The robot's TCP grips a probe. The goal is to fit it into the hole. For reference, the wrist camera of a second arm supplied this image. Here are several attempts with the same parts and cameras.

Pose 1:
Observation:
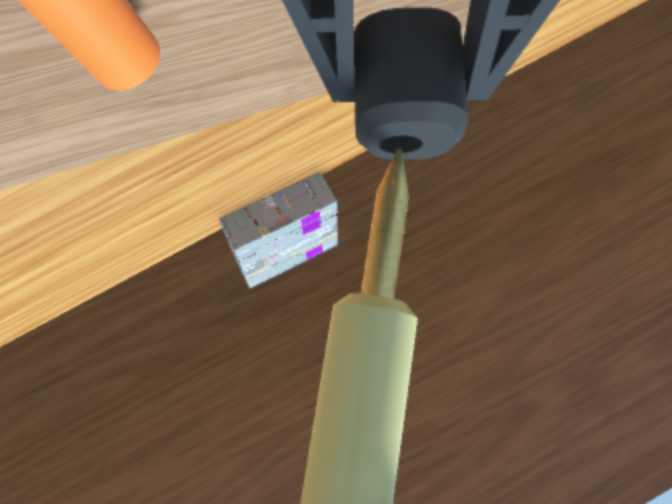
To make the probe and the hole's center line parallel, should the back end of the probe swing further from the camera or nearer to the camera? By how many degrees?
nearer, 1 degree
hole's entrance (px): (400, 144)

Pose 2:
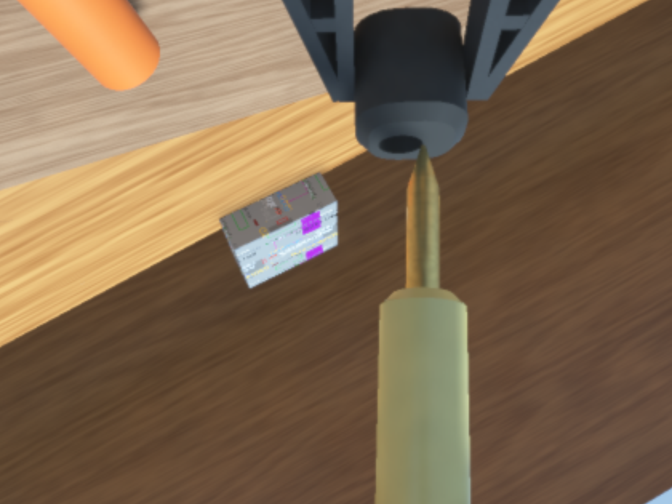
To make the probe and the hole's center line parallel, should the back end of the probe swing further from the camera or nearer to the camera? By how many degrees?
further, 2 degrees
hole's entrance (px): (400, 144)

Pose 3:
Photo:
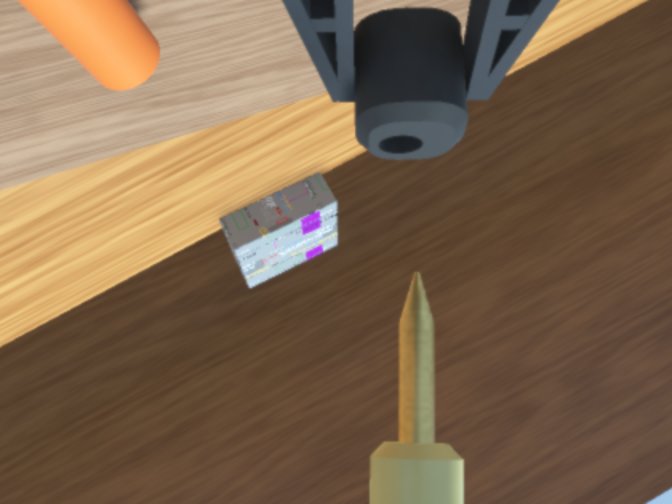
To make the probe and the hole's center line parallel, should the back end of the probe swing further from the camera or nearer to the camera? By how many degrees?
0 degrees
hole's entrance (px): (400, 144)

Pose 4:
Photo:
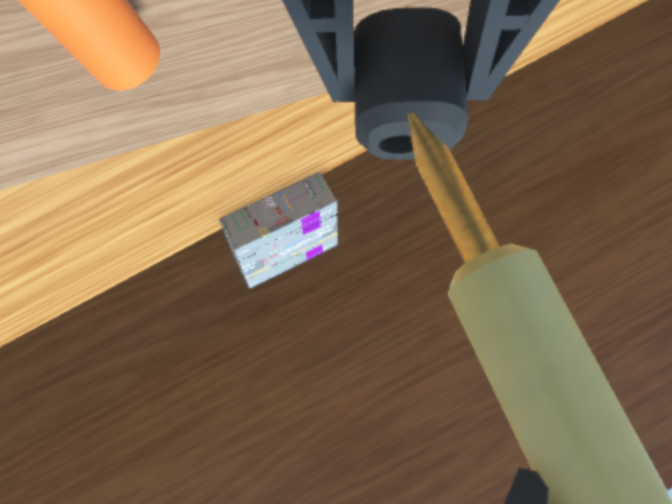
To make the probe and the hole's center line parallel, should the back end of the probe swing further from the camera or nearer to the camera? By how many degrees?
further, 4 degrees
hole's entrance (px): (400, 144)

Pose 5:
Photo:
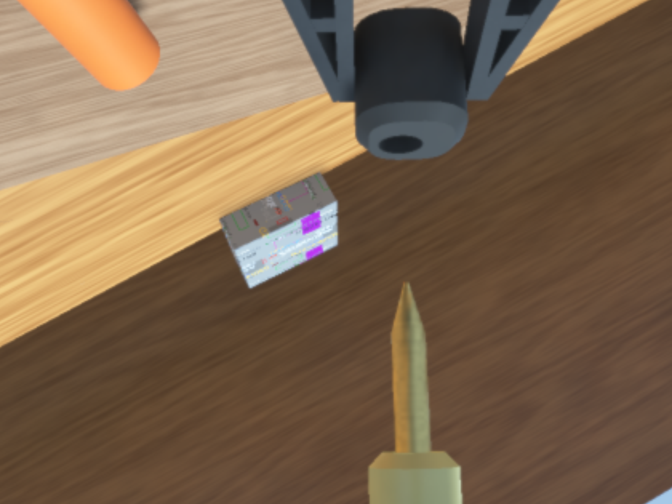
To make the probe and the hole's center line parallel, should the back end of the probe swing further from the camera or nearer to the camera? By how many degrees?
0 degrees
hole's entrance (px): (400, 144)

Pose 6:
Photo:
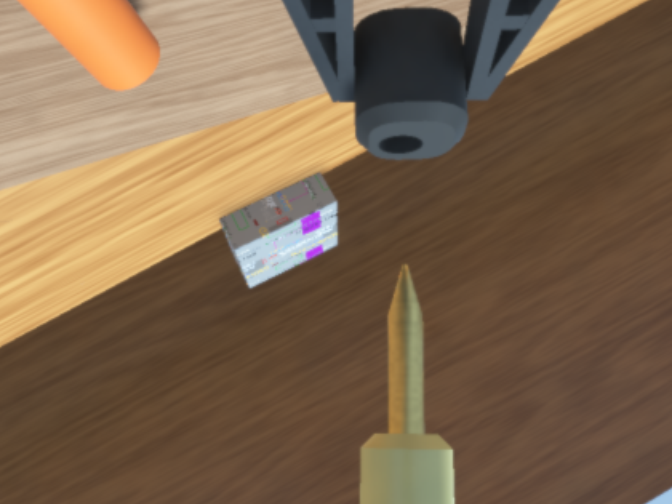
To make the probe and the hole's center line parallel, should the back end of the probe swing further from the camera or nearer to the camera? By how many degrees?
further, 1 degree
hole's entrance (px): (400, 144)

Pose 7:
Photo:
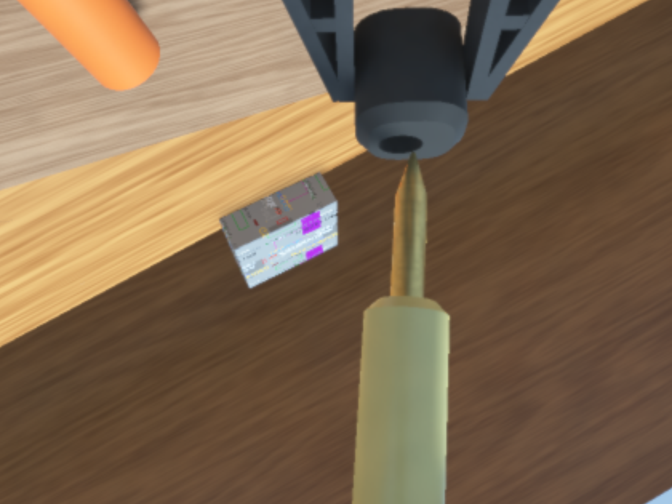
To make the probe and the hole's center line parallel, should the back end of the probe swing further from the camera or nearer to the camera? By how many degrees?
further, 1 degree
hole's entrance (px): (400, 144)
